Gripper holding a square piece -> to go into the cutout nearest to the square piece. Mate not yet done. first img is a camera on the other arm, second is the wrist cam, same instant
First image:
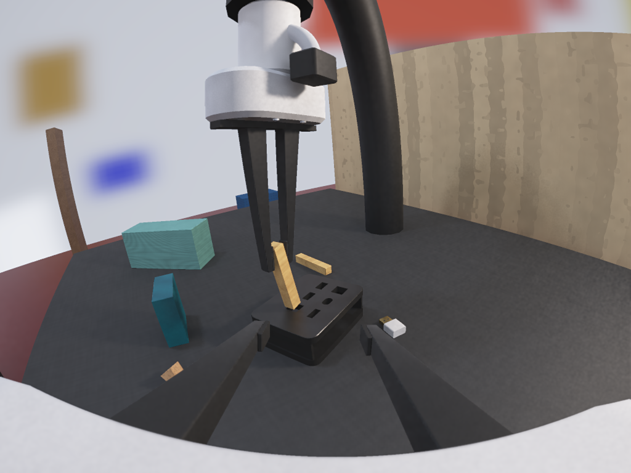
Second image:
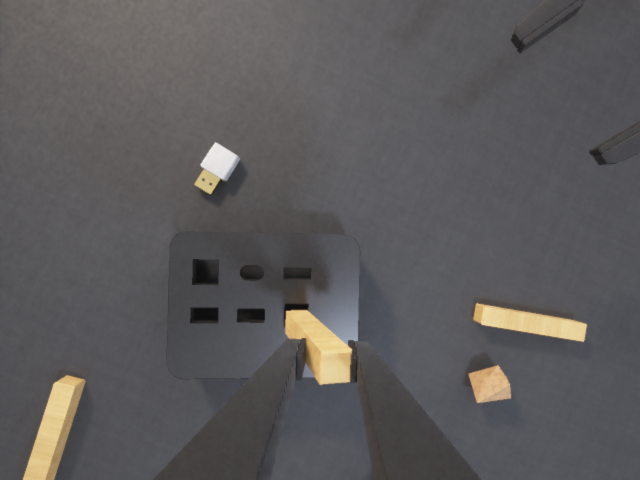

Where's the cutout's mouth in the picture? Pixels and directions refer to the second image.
(296, 315)

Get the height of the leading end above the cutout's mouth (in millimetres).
2.2 mm

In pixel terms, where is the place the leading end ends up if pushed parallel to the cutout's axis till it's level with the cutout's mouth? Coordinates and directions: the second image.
(295, 320)

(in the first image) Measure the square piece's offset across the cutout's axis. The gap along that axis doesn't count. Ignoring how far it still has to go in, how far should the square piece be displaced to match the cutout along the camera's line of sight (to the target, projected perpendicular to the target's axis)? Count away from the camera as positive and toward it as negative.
-1.7 mm

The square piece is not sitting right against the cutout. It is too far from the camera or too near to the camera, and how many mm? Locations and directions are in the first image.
Too far from the camera, by 1.7 mm.

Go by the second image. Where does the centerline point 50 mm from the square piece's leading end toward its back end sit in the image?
(319, 348)

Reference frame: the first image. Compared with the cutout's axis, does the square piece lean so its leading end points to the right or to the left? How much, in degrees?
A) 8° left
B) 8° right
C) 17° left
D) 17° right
B

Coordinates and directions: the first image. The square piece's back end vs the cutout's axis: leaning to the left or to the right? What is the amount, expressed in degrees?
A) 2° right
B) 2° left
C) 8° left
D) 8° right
C

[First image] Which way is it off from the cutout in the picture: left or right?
Left

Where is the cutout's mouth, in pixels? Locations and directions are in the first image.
(294, 307)

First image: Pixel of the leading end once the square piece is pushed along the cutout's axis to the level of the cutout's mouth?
(293, 306)

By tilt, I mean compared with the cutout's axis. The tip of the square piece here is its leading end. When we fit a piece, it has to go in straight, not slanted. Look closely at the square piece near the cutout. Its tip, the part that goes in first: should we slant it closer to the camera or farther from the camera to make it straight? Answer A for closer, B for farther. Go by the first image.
A

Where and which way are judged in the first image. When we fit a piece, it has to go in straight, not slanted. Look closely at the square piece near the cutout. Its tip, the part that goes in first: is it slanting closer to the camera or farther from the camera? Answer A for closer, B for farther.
B

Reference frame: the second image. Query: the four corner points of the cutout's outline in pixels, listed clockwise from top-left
(285, 304), (308, 304), (307, 327), (284, 327)

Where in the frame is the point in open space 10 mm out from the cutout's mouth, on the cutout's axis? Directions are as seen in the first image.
(293, 299)

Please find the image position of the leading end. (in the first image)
(292, 304)

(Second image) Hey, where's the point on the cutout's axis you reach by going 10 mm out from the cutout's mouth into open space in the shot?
(296, 319)

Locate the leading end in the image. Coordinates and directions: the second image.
(296, 321)

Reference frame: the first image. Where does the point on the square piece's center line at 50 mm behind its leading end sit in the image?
(280, 266)

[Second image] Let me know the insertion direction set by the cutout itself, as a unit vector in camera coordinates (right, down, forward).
[-0.09, 0.01, 1.00]

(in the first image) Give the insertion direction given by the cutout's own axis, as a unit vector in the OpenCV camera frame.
[0.08, 0.94, 0.34]

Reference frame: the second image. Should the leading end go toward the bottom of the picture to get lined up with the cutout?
No

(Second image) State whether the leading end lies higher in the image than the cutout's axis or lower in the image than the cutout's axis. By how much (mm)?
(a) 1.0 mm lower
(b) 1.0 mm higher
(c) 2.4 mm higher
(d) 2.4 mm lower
d
